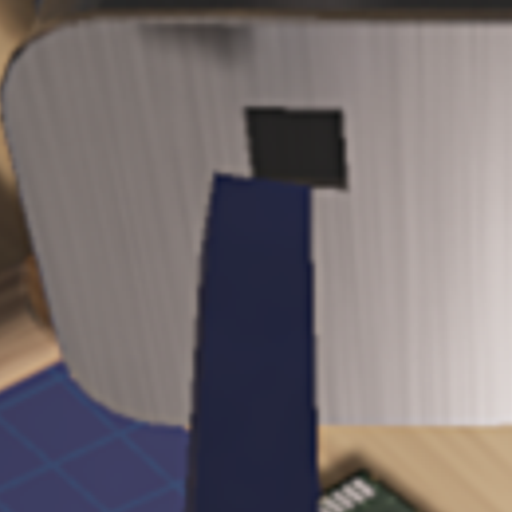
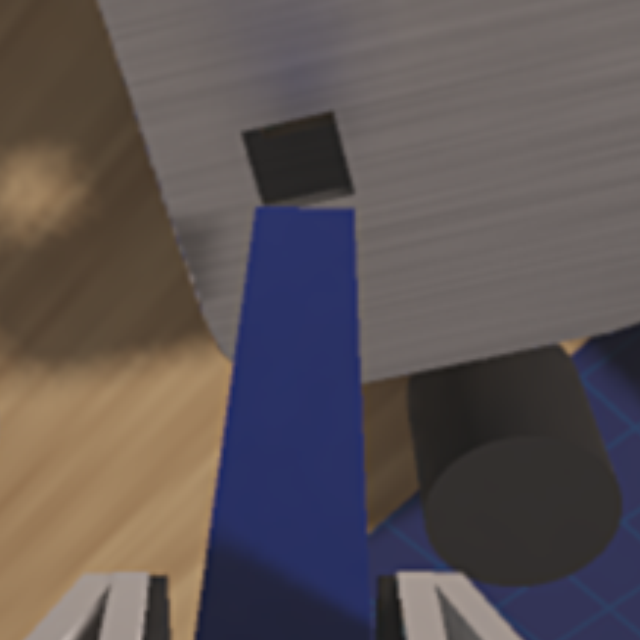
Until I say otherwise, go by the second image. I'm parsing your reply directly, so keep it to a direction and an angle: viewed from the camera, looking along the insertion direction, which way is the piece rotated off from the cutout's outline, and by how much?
clockwise 15°
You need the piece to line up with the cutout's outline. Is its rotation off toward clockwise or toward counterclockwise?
It's off toward clockwise.
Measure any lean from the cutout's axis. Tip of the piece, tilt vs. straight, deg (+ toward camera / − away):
-5°
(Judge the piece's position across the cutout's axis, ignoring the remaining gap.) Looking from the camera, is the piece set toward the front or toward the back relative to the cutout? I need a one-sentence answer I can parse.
It is set toward the back.
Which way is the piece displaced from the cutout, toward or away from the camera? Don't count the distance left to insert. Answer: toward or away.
away
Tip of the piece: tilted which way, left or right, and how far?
2° to the right
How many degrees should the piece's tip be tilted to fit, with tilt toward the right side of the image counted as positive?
-2°
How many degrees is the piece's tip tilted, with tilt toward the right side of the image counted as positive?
2°
